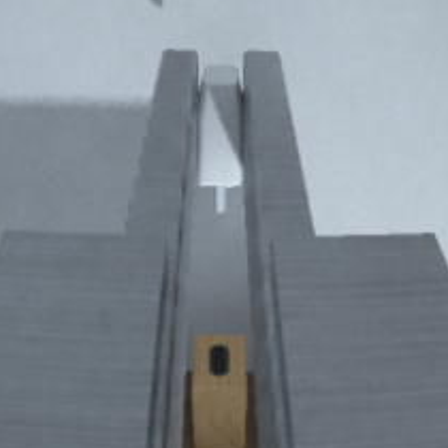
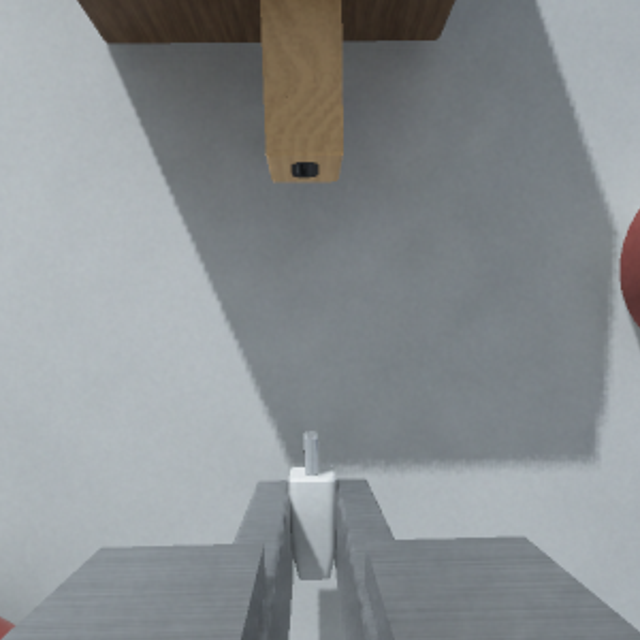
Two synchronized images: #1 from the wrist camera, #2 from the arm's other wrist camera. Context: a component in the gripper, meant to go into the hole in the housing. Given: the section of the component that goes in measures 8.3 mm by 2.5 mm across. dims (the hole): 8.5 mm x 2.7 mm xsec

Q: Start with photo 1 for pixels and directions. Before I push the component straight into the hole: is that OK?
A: Yes. It's lined up and straight, so push it straight in.
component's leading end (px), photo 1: (219, 201)
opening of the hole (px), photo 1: (219, 360)
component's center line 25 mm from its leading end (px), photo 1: (220, 81)
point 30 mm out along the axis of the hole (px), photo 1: (218, 258)
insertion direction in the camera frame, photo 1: [-0.04, 0.92, 0.40]
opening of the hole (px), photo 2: (305, 170)
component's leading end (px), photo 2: (311, 434)
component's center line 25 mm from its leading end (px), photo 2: (314, 565)
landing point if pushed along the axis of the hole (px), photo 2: (304, 170)
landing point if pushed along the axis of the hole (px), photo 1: (219, 360)
